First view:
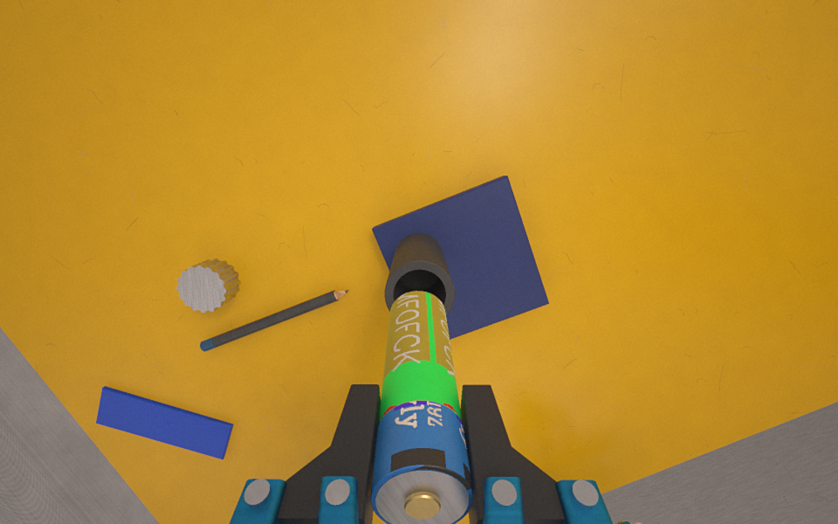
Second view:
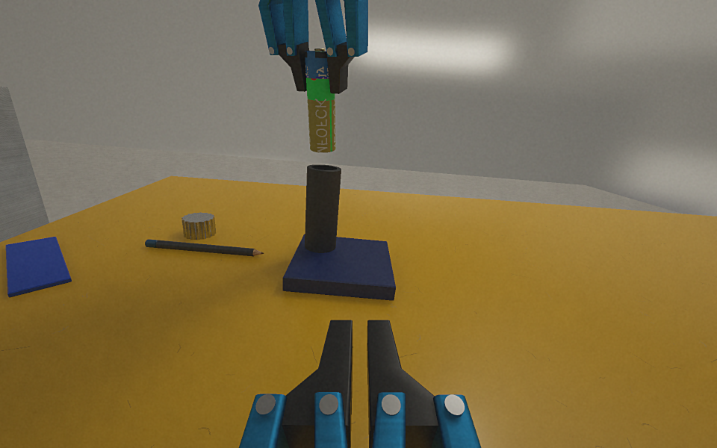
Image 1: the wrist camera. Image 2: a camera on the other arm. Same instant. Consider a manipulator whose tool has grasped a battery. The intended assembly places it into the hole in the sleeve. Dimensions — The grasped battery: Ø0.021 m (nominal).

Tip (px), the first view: (417,315)
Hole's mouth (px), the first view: (419,295)
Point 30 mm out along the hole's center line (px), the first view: (420,323)
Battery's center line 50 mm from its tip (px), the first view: (420,422)
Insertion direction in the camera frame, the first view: [0.00, -0.23, 0.97]
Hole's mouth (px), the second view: (324,167)
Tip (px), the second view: (322,149)
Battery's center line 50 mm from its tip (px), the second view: (320,82)
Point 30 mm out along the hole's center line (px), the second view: (326,131)
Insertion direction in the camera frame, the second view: [-0.09, 0.93, 0.35]
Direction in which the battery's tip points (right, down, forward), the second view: [-0.03, 0.85, 0.52]
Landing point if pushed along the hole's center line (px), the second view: (321,167)
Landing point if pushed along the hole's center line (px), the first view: (417,301)

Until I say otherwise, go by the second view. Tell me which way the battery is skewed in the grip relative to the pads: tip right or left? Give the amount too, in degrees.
Left, 1°

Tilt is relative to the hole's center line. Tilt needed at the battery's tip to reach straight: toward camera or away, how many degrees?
Toward, 10°

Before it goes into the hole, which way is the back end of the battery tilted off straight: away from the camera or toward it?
The back end is tilted 10° toward the camera.

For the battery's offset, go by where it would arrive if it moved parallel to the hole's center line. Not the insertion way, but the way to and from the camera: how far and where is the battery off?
2 mm too close to the camera

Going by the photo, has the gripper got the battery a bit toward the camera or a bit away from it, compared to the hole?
A bit toward the camera, 2 mm.

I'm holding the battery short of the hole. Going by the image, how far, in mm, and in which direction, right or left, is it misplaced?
2 mm, left

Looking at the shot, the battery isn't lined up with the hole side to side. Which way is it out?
Left

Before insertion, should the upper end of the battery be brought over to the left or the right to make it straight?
right

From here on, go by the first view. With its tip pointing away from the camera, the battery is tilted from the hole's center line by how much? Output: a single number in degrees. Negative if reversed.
-11

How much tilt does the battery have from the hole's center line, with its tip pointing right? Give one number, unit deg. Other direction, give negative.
-1
